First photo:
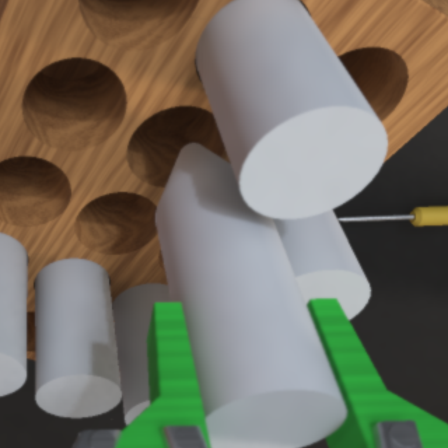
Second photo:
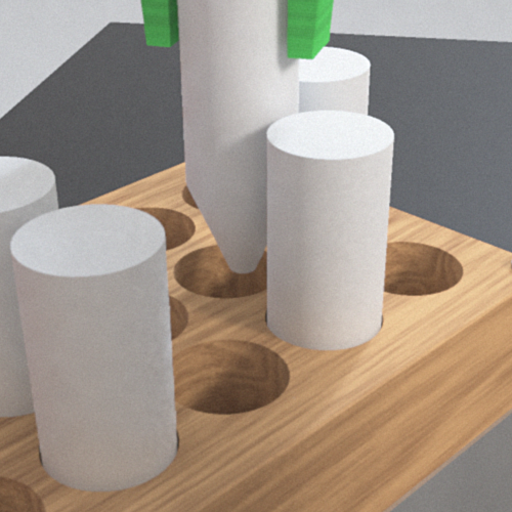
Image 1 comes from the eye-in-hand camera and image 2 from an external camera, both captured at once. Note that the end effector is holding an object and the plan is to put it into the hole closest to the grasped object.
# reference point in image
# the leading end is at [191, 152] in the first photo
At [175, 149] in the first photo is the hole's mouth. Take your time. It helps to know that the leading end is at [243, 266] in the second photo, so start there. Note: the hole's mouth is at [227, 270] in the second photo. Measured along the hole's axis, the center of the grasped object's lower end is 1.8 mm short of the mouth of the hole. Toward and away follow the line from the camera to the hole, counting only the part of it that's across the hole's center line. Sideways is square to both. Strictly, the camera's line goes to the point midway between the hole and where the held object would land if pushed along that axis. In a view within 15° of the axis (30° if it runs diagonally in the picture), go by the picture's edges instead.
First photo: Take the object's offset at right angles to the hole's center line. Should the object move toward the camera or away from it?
toward
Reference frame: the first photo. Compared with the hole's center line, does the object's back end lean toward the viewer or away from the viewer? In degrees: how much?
0 degrees
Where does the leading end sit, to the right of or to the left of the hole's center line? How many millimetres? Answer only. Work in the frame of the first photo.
4.0 mm right
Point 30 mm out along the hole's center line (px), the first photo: [194, 219]
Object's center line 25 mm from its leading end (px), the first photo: [208, 210]
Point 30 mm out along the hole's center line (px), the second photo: [225, 166]
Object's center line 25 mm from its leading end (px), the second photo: [241, 180]
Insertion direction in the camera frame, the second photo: [0.02, 0.86, 0.52]
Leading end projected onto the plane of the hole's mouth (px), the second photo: [243, 272]
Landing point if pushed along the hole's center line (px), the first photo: [190, 149]
